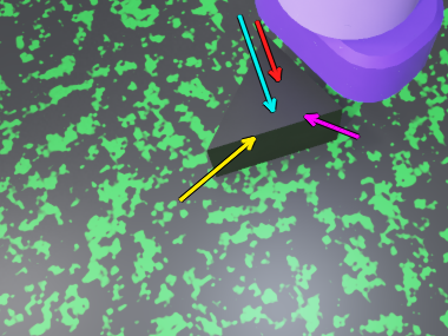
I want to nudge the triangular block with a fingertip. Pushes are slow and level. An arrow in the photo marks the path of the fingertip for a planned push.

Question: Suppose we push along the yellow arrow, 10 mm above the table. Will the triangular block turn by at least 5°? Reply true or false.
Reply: false
